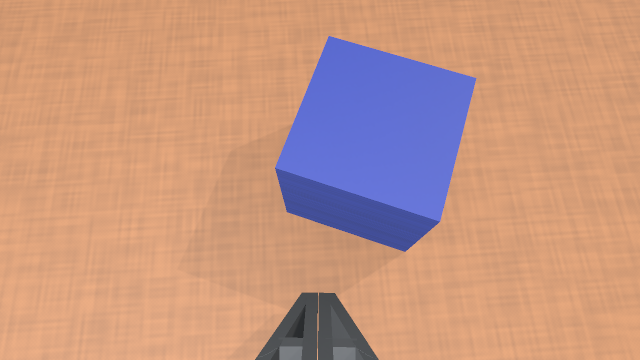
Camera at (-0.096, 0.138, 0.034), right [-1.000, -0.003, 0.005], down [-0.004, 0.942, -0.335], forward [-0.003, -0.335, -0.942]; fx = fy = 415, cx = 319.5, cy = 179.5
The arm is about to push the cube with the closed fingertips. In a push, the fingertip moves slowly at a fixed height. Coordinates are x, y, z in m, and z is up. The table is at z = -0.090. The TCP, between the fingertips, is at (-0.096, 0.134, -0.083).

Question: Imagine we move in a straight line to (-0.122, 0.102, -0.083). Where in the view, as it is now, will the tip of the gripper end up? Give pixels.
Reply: (404, 197)

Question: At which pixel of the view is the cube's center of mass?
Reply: (370, 153)

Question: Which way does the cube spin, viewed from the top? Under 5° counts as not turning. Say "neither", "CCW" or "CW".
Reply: CCW
